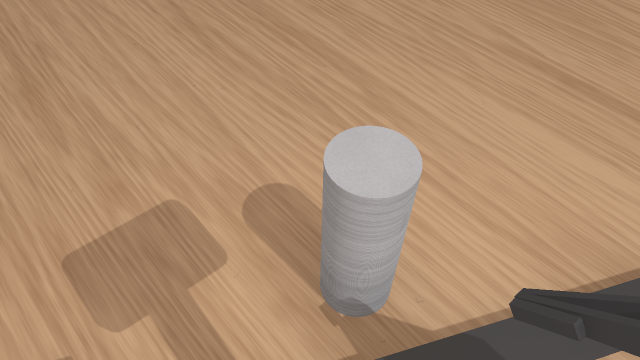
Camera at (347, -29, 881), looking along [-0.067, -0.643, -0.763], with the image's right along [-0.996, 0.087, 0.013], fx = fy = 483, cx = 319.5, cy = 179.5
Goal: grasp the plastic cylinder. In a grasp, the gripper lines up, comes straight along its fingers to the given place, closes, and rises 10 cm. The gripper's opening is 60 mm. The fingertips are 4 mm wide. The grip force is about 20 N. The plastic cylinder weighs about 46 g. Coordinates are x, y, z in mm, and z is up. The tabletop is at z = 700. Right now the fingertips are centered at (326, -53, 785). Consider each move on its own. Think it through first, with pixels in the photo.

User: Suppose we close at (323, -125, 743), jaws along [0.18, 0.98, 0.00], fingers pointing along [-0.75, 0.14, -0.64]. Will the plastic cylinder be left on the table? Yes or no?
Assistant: Open fingertips: (353, 302) and (360, 160)
Their height above the table: 43 mm
Way in: clear.
The fingers overlap it by 18 mm from their tips.
Width at the pads: 28 mm
Once gripped, the pads press on it about 5° from head-on.
Weight: about 46 g
Center of mass: (362, 232)
The pads can hold that.
Answer: No

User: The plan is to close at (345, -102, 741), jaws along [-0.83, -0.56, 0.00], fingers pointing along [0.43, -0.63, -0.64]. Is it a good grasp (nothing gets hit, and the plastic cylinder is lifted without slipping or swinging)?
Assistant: Open fingertips: (219, 347) and (369, 239)
Their height above the table: 41 mm
Way in: a finger hits the plastic cylinder at (397, 236).
Answer: No.
